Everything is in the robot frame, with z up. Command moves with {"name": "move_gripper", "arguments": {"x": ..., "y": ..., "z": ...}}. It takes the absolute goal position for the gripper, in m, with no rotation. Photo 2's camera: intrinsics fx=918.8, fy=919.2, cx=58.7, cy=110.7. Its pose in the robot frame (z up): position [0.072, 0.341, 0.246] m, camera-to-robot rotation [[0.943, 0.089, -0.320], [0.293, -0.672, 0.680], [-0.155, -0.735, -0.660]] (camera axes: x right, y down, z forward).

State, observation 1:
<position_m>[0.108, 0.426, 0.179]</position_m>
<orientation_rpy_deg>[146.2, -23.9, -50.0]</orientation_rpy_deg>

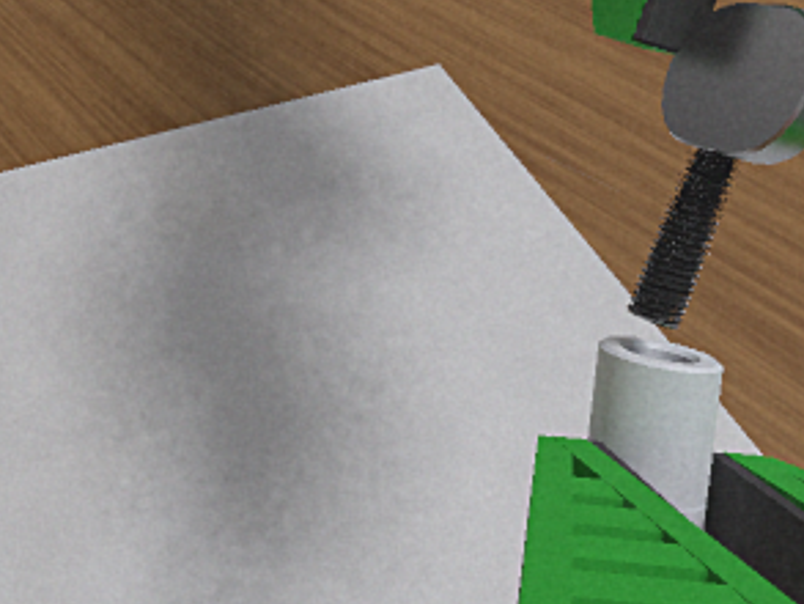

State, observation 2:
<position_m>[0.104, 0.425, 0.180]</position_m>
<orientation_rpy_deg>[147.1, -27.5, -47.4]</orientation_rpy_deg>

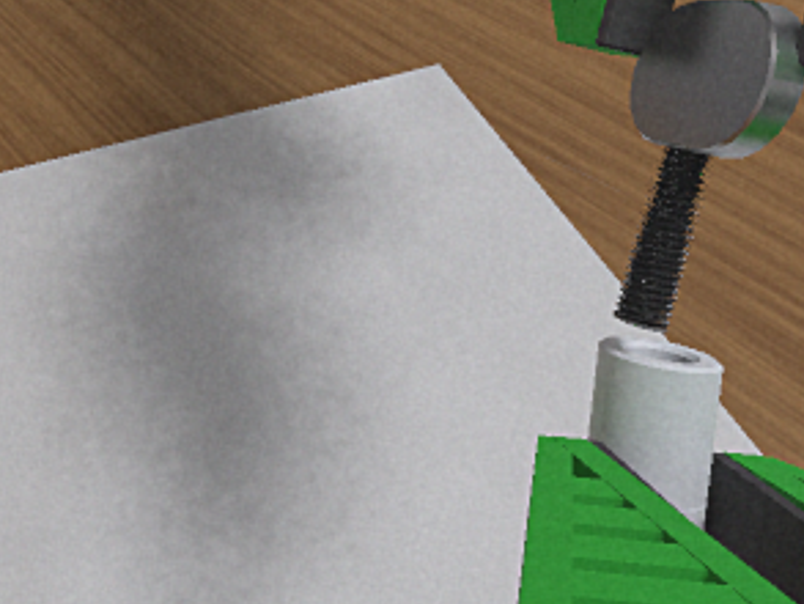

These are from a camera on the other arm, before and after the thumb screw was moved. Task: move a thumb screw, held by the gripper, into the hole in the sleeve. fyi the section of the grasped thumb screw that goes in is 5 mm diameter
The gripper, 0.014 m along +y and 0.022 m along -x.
{"name": "move_gripper", "arguments": {"x": 0.082, "y": 0.439, "z": 0.180}}
